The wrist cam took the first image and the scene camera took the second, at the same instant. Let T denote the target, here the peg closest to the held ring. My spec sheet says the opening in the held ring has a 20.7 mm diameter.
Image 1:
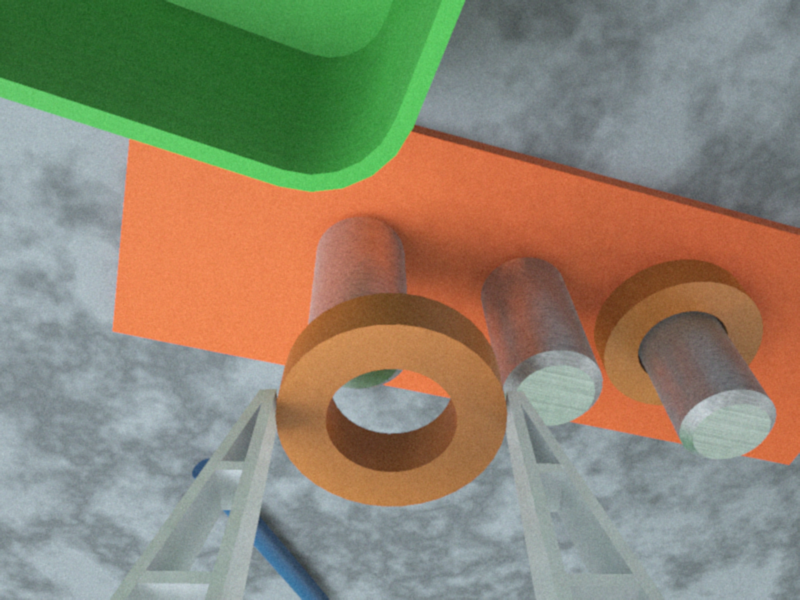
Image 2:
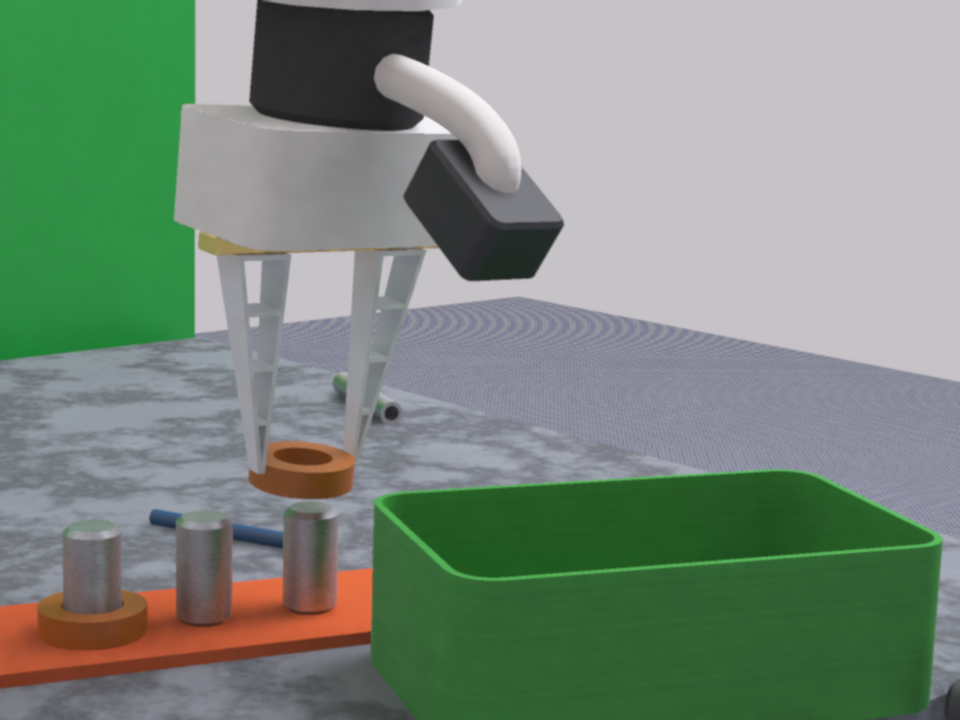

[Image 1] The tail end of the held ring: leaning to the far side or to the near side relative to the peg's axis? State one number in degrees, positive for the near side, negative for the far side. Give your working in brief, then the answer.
If it were straight, the held ring would be seen about 41° from end-on
It's seen about 37° from end-on
Its tail end leans 41 - 37 = 4° to the near side, so its leading end points to the far side
Final answer: 4

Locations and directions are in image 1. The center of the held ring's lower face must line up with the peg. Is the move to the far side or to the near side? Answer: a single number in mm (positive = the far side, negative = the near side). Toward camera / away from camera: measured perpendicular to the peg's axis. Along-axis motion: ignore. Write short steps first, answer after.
Image 1: leading end at (391, 385), peg at (358, 356)
Image 2: leading end at (300, 483), peg at (311, 507)
Let g be the gap along the axis, d the offset away from image 1's camera, and s the offset to the right in image 1
s ≈ 5.7 mm
In image 1 it looks 4.8 mm out along the axis: 0.63 g + 0.78 d - 0.03 s = 4.8
In image 2 it looks 8.3 mm out along the axis: 0.96 g + 0.22 d - 0.15 s = 8.3
Solving: g = 9.9 mm, d = -1.6 mm
Final answer: 1.6

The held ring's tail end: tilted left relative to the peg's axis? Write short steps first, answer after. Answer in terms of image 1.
Leading end at (391, 385)
10 mm back along its center line: (391, 424)
If it were straight, that would be at (393, 428)
The difference has a component of 2.1 px left
At about 6.38 px/mm, that's 2.1 / 6.38 = 0.3 mm
Its tail end leans asin(0.3 / 10) = 2° that way, so its leading end points right
Final answer: Yes
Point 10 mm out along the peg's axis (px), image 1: (357, 393)
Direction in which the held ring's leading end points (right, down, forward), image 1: [0.00, -0.50, 0.87]
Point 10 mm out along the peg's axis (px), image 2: (311, 479)
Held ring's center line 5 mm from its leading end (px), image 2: (301, 469)
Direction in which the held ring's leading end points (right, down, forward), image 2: [-0.11, 0.97, 0.23]
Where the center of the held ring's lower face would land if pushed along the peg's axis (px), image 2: (300, 510)
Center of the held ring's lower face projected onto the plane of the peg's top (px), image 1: (390, 349)
